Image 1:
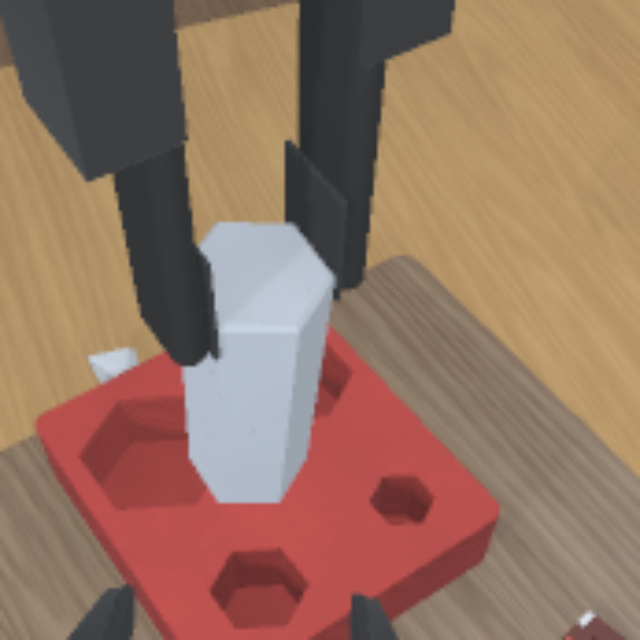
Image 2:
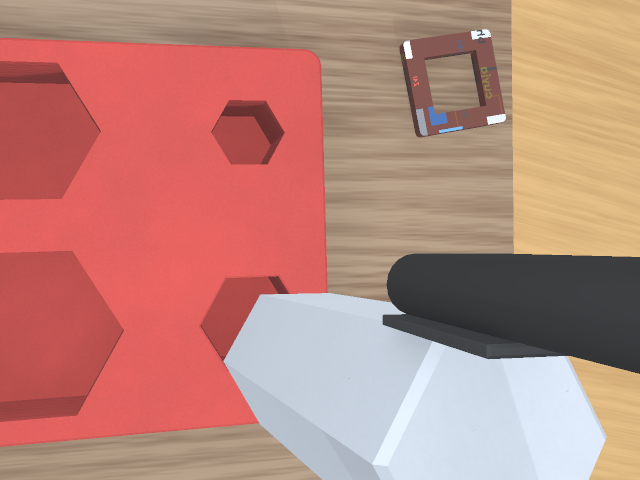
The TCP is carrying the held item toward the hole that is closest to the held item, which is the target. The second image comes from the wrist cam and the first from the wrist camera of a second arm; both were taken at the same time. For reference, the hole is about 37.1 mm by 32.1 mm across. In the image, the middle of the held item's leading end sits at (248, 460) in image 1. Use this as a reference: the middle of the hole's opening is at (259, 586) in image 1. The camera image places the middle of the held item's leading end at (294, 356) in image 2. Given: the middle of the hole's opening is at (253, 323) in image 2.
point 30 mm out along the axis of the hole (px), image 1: (255, 546)
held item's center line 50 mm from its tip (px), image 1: (252, 361)
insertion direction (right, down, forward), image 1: [0.01, 0.50, 0.87]
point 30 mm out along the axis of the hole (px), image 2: (267, 334)
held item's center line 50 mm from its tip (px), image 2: (386, 399)
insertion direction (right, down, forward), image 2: [-0.23, 0.01, 0.97]
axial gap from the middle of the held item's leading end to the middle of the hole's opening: 79.3 mm
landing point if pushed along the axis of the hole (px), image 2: (250, 320)
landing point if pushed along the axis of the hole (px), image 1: (259, 582)

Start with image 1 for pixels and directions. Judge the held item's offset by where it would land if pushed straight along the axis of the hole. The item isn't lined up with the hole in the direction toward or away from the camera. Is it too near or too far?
Too far

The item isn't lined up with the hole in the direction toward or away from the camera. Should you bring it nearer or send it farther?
Nearer

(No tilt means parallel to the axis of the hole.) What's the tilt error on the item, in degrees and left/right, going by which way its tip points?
4° left

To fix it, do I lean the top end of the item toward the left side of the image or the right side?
Left side

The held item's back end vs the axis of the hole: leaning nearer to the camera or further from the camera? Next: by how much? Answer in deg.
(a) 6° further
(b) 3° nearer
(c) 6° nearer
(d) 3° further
c

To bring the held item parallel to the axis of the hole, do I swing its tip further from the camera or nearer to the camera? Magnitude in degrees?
nearer, 6°

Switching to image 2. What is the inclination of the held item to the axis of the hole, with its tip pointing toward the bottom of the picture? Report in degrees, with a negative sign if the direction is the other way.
1

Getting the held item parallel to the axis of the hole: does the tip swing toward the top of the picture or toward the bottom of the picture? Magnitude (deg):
up, 1°
